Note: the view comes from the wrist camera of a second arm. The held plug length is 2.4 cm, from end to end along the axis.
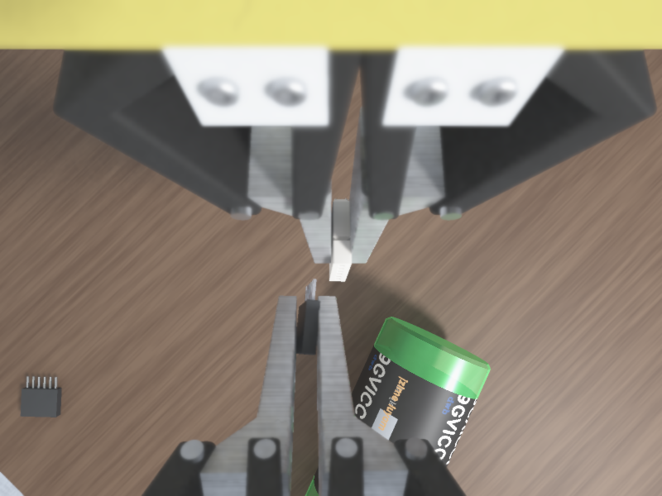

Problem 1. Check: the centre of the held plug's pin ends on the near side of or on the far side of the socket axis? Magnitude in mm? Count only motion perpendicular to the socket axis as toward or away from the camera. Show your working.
Leading end at [310, 283], socket at [339, 273]
Gap along the axis ≈ 3.7 mm
Pushed straight in, it lands at [311, 273]
Its miss has a component of 0.2 px to the far side
Scale that way ≈ 0.75 px/mm
Offset = 0.2 / 0.75 = 0.3 mm
Answer: far side, 0.3 mm
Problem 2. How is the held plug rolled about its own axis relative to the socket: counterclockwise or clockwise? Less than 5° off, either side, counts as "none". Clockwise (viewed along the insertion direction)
clockwise
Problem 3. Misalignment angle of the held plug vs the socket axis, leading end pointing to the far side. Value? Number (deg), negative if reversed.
-4
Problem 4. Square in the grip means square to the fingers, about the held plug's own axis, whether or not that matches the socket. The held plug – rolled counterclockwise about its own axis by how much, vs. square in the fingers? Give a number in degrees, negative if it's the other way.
-8
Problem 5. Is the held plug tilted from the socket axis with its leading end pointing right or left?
right
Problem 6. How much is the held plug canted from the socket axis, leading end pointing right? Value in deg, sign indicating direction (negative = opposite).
+5
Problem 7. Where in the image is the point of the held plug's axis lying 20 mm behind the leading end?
[305, 341]
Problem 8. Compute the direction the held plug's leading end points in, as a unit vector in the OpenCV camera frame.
[0.08, -0.97, 0.25]
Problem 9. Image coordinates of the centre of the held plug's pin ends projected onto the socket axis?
[339, 283]
